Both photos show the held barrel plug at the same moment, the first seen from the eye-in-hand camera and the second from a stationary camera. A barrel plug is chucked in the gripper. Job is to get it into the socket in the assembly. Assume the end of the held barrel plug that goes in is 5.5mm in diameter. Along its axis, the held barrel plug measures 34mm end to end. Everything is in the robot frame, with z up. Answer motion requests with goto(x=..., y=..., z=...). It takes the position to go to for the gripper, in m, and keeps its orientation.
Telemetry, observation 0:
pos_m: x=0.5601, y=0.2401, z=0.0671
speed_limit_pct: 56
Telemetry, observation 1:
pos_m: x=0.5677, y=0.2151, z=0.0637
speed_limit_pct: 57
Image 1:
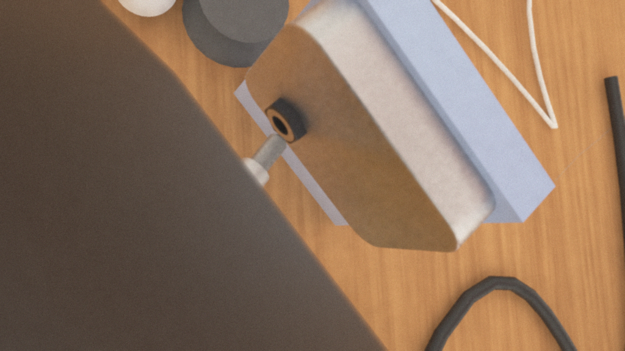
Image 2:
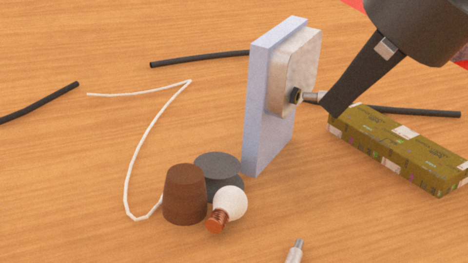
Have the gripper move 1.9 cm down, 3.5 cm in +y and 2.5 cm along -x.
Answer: goto(x=0.5427, y=0.2501, z=0.0447)
